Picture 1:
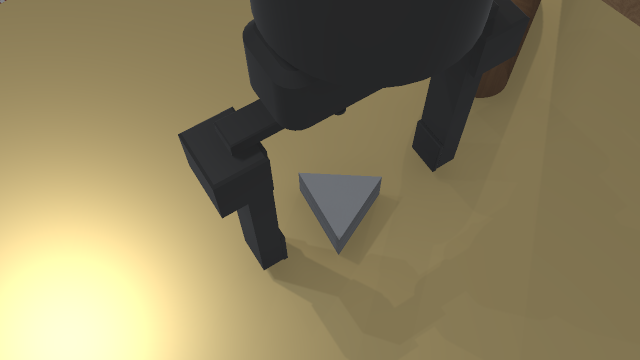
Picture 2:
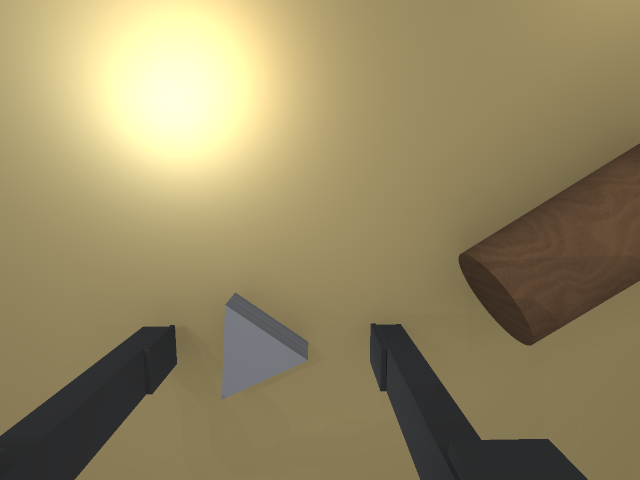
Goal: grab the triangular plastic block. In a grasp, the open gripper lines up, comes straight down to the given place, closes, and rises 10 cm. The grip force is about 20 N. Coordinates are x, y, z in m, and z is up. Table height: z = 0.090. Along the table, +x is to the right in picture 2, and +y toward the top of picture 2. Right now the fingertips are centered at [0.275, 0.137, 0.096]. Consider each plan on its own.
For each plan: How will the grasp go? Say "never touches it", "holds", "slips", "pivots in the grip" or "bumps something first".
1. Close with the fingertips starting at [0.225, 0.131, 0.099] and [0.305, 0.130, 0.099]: holds
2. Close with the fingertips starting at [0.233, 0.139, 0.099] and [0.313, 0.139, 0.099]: holds
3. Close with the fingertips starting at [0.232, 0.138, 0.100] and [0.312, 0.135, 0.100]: holds
